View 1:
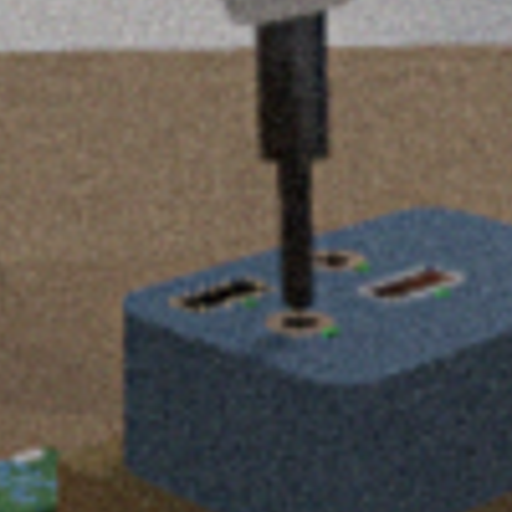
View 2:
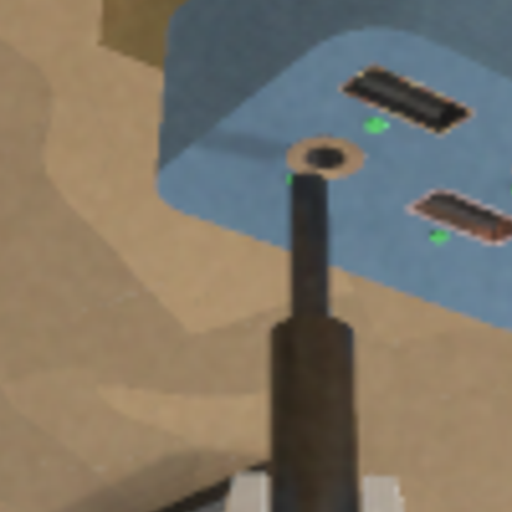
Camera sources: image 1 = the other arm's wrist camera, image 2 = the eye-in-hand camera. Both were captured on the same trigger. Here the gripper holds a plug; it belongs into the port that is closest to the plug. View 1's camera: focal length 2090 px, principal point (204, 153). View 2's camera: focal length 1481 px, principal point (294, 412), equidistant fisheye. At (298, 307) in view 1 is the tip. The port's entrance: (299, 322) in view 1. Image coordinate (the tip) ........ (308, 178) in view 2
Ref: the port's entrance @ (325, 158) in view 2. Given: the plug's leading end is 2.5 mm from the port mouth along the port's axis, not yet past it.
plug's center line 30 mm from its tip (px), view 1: (291, 51)
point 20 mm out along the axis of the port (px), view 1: (302, 157)
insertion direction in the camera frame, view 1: [0.00, 0.96, 0.27]
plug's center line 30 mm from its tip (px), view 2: (313, 451)
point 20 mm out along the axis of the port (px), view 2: (323, 334)
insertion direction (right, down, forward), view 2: [0.02, -0.92, 0.38]
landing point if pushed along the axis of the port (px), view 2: (308, 157)
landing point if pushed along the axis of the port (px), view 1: (298, 327)
